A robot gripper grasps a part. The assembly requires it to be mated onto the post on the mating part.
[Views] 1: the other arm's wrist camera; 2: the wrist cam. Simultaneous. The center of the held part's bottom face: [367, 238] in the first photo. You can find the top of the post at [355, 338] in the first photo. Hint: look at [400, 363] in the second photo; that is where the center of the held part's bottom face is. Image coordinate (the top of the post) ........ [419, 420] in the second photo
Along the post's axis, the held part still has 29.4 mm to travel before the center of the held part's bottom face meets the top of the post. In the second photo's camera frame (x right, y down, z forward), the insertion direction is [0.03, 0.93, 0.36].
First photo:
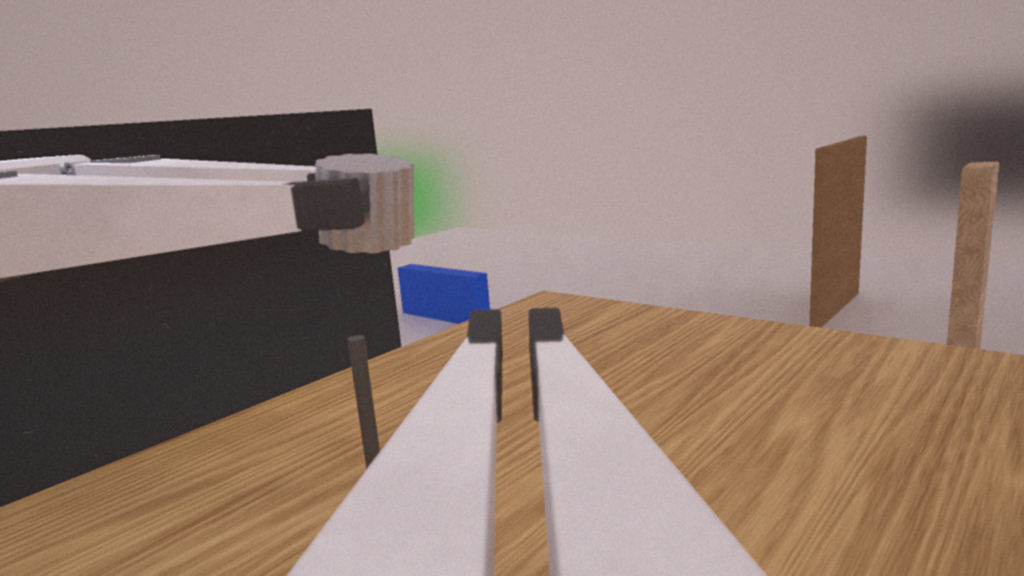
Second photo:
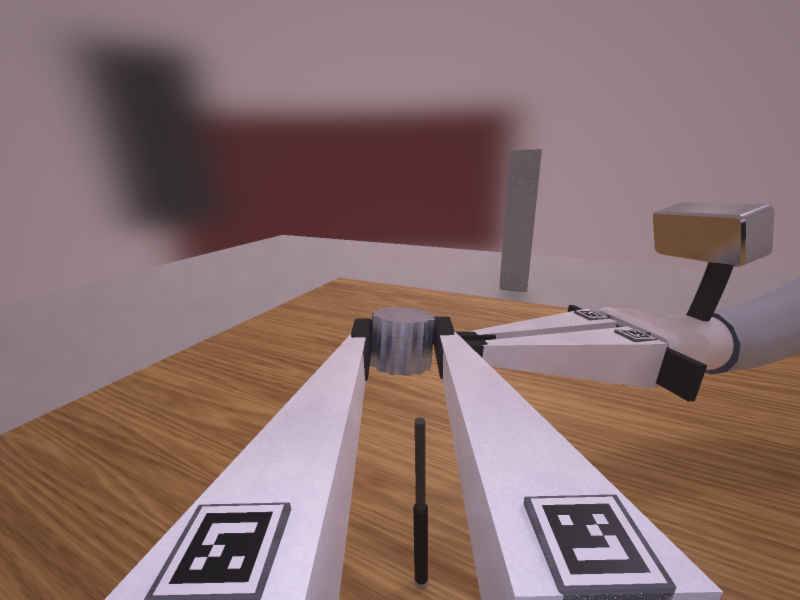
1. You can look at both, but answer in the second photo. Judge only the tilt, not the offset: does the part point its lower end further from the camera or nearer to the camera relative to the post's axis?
nearer
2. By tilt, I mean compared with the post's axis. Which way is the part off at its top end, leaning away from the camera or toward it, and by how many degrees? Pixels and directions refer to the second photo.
Away from the camera, 9°
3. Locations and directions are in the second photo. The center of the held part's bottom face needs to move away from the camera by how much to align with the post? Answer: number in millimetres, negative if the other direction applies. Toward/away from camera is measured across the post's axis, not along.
-4.0
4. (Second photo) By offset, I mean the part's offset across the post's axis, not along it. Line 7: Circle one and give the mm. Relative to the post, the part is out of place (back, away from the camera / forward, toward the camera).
Back, away from the camera, 4.0 mm
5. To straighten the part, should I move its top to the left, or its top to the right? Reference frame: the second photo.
Top to the left
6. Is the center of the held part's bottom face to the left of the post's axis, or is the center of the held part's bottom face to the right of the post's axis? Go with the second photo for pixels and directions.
left
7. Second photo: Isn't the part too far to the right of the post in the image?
No
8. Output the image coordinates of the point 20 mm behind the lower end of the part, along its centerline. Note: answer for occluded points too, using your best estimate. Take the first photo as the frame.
[365, 174]
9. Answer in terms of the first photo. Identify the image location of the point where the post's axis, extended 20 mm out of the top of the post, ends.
[346, 275]
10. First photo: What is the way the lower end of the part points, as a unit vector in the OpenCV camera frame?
[-0.05, 0.93, 0.36]
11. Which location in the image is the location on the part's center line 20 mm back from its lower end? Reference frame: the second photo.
[403, 321]
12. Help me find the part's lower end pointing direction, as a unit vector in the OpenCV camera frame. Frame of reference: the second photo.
[-0.06, 0.97, 0.22]
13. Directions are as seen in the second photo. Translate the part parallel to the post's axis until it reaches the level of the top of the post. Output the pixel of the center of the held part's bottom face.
[402, 415]
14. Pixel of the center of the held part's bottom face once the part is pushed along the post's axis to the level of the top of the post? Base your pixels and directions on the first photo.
[379, 329]
